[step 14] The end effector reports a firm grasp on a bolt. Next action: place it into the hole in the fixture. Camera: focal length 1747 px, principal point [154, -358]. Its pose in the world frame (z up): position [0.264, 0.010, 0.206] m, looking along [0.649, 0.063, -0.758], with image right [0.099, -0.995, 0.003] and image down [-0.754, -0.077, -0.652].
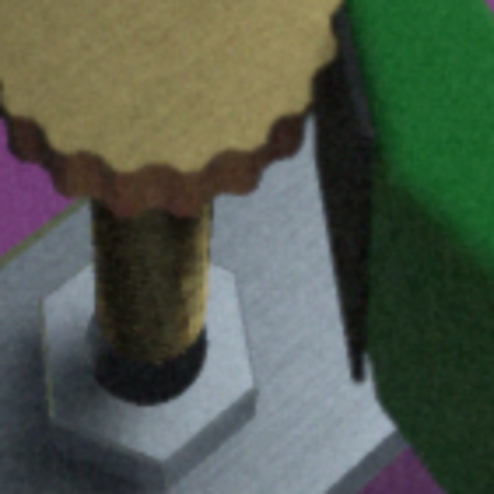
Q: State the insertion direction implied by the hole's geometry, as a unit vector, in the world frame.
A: [0.00, 0.00, -1.00]
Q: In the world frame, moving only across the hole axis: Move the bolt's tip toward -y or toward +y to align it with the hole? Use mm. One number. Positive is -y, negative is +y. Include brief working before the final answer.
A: Move to the right ≈ -0.3 mm, along [0.10, -0.99, 0.00]
Move away from the viewer ≈ -0.1 mm, along [0.99, 0.10, 0.00]
y: -0.3 × -0.99 + -0.1 × 0.1 = 0.3 mm
Answer: -0.3
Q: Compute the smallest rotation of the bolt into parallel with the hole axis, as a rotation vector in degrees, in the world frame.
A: [0, 0, 0]
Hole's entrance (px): [146, 342]
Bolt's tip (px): [150, 308]
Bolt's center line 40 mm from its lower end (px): [154, 36]
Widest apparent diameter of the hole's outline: 125 px
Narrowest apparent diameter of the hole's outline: 122 px
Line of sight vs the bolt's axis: 20°
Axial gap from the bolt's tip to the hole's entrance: 6.6 mm
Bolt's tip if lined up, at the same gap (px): [146, 309]
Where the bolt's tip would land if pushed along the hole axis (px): [150, 341]
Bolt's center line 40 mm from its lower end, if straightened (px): [151, 36]
